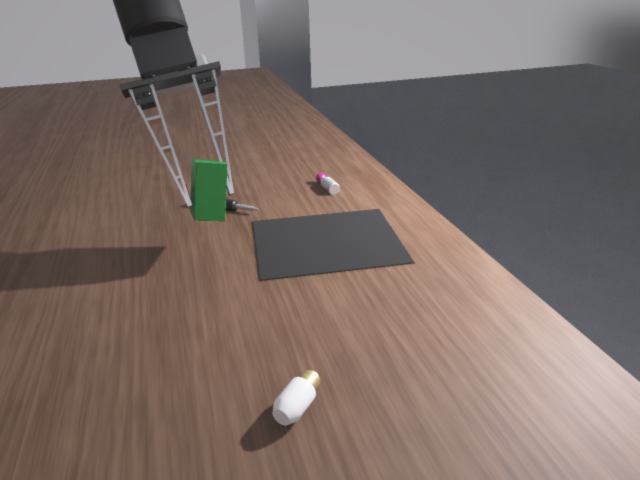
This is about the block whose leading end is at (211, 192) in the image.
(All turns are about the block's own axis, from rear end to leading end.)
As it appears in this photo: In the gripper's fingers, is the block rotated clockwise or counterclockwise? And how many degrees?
Clockwise, 19 deg

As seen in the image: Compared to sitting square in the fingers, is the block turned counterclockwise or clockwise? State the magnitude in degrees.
Clockwise, 19 deg

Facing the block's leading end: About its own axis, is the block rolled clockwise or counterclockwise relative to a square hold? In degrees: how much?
Clockwise, 19 deg

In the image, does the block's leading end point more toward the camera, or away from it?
Toward

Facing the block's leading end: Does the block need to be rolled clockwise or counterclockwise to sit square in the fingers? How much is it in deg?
Counterclockwise, 19 deg
